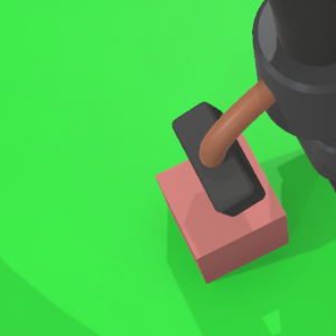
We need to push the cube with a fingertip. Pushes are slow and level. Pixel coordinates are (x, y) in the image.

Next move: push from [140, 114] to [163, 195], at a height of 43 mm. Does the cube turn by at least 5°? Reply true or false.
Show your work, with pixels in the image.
In the image, it goes mostly down.
The center of mass is at [224, 210]. Projected to the push's height, it's at [222, 202].
The push's line passes left of the center of mass.
Pushing down, left of the center of mass, turns it counterclockwise.
Answer: true
